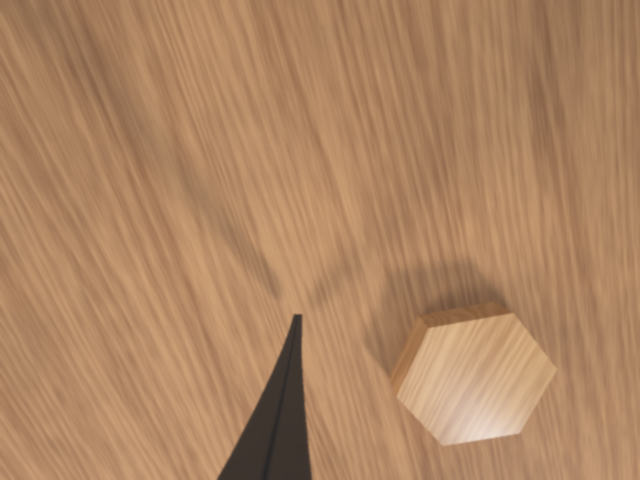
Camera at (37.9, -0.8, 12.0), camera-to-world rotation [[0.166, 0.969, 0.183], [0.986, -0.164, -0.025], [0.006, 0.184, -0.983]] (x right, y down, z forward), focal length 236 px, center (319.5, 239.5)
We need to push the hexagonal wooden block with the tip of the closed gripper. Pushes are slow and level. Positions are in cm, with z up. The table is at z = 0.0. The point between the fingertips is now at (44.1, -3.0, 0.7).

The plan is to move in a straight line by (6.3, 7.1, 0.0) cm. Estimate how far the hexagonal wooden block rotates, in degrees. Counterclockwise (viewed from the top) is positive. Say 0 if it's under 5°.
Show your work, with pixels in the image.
The push goes from (298, 322) to (443, 403).
In the image, it goes mostly right.
The center of mass is at (468, 374).
The push's line passes below the center of mass.
Pushing right, below the center of mass, turns it counterclockwise.
Answer: 29

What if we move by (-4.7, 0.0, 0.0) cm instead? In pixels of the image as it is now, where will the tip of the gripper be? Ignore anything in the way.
(280, 234)
